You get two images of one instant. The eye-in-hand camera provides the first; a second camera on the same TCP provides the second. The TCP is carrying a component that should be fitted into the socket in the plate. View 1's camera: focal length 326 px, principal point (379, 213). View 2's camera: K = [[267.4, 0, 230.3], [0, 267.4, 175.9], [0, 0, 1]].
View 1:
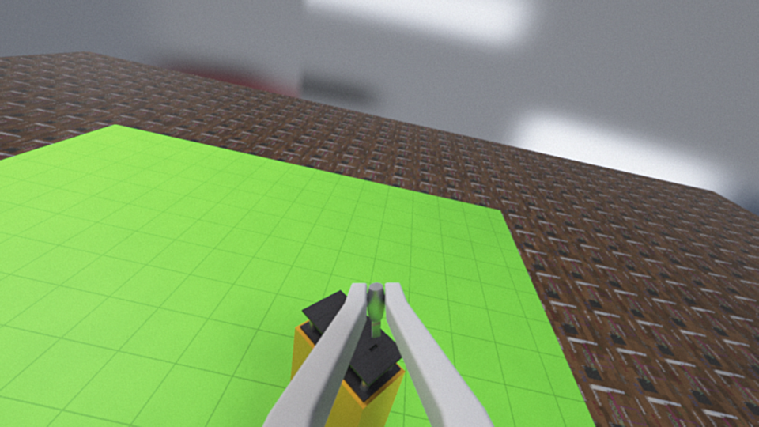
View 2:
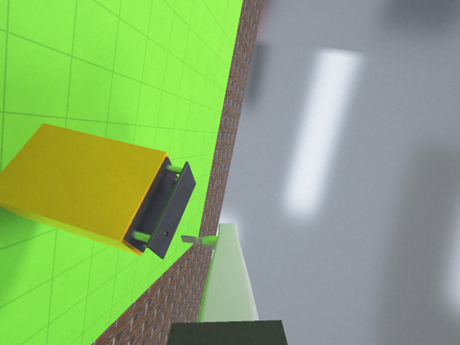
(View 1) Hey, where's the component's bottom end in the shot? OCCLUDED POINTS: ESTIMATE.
(376, 336)
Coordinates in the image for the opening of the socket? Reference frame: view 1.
(373, 347)
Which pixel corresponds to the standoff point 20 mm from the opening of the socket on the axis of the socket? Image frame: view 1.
(380, 324)
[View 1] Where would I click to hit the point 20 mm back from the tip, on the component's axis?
(376, 311)
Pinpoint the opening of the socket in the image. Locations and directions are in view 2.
(167, 233)
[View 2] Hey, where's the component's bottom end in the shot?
(181, 238)
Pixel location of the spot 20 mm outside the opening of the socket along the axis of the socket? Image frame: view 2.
(195, 242)
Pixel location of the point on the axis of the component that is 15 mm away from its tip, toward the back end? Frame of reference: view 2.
(203, 241)
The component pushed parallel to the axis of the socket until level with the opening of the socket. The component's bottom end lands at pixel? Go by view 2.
(166, 233)
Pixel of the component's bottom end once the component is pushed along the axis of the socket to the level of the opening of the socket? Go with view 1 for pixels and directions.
(372, 349)
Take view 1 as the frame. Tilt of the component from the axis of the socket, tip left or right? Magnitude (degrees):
10° right
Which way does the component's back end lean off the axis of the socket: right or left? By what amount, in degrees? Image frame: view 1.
10° left
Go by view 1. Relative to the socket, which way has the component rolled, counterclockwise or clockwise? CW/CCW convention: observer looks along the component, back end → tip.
clockwise
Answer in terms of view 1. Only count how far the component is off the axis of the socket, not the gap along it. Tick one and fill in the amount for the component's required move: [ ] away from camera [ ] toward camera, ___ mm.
Away from camera, 1 mm
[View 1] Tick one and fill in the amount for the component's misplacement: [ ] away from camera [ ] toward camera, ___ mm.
Toward camera, 1 mm
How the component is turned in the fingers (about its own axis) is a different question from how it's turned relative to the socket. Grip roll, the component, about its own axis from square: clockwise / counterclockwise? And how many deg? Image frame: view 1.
Unclear from this view: probably between 8° clockwise and 24° counterclockwise. A closer look or another angle would help.
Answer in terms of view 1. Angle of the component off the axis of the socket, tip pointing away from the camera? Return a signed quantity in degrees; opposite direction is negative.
+3
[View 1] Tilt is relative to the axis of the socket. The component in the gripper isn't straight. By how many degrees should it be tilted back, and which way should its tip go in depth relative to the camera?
3°, tip toward the camera
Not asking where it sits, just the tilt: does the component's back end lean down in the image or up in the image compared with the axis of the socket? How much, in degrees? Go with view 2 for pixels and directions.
9° up
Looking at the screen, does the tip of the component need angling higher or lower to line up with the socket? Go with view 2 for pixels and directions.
Higher
